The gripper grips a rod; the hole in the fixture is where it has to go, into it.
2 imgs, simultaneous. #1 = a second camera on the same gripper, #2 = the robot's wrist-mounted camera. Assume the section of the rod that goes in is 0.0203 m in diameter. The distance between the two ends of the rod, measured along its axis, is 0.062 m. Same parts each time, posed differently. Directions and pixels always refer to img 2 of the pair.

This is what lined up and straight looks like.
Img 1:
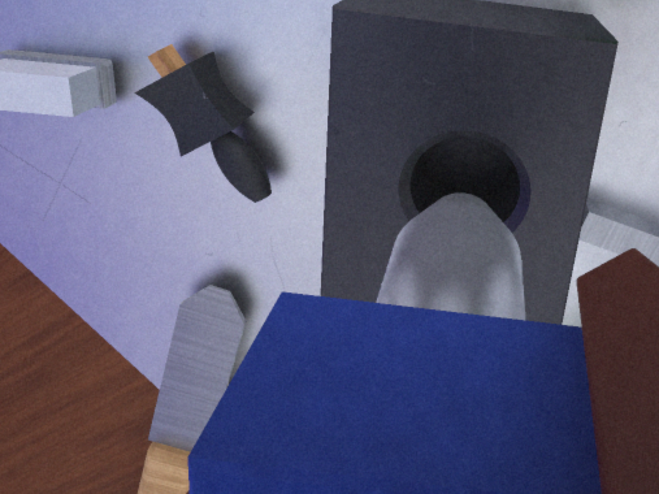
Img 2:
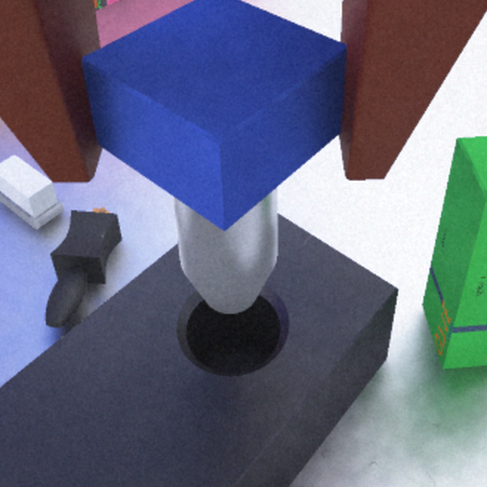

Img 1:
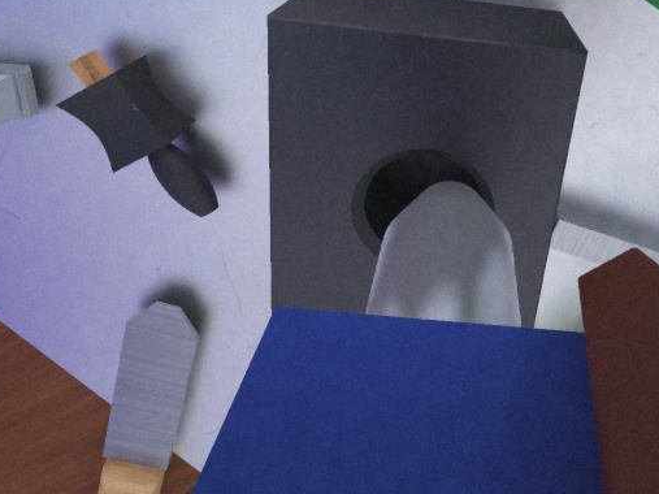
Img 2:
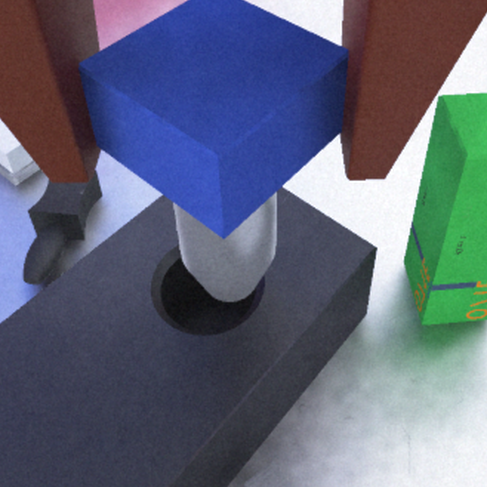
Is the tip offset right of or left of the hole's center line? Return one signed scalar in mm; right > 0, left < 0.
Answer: 5
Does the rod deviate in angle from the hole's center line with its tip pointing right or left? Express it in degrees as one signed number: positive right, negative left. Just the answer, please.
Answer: 0
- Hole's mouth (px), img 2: (208, 282)
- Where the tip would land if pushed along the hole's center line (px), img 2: (231, 285)
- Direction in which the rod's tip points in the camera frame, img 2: [0.00, 0.77, 0.64]

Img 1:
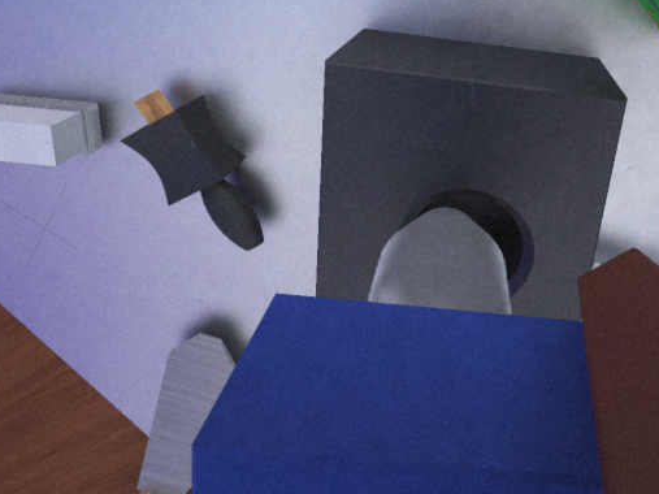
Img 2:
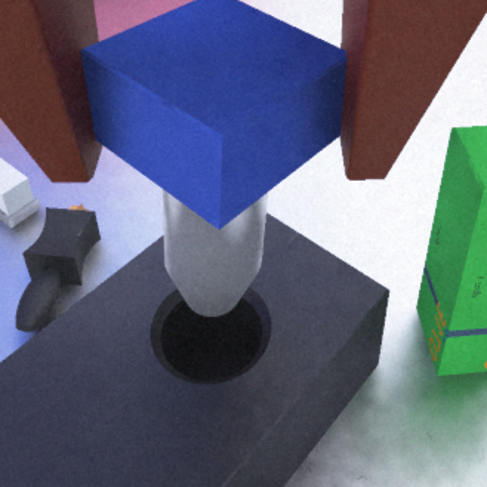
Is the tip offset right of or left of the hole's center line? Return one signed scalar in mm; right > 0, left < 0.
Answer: 1
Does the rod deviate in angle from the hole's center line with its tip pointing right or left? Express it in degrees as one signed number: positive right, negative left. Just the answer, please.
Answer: -4
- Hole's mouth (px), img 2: (211, 326)
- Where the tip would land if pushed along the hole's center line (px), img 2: (213, 302)
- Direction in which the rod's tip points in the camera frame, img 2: [-0.07, 0.83, 0.56]
